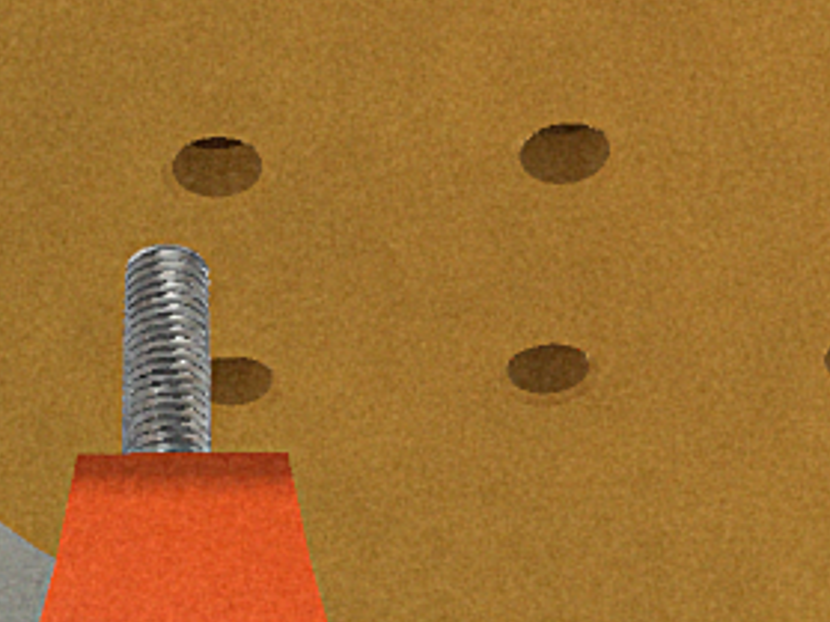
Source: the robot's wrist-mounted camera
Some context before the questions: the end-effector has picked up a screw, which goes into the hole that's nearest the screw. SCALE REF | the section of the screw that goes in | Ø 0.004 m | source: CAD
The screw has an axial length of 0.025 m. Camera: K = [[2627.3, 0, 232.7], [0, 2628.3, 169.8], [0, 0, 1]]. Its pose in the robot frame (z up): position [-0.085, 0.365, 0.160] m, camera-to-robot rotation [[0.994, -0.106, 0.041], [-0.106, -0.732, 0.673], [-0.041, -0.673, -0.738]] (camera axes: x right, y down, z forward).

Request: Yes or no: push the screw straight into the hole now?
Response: No. Shift the screw 2.4 mm right. Then slide it straight in.
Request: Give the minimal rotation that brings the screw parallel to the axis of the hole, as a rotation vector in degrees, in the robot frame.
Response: [0, 0, 0]
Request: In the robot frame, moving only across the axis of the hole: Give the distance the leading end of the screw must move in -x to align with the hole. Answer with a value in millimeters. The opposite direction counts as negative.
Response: -2.4
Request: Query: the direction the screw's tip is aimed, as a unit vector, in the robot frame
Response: [0.09, 1.00, 0.00]
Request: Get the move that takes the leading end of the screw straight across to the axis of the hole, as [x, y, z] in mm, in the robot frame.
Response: [2.4, -0.2, 0.0]
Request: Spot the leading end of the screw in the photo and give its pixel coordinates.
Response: (166, 268)
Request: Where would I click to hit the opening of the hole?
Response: (217, 174)
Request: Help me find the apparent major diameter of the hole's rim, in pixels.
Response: 90
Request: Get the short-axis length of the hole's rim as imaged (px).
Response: 60
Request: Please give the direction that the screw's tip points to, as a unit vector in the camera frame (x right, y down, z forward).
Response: [-0.02, -0.74, 0.67]
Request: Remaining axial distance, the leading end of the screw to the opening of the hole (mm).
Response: 5.7 mm
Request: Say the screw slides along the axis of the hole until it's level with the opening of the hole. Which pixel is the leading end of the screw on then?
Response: (167, 177)
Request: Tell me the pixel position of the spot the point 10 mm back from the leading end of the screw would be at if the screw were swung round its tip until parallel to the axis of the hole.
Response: (166, 442)
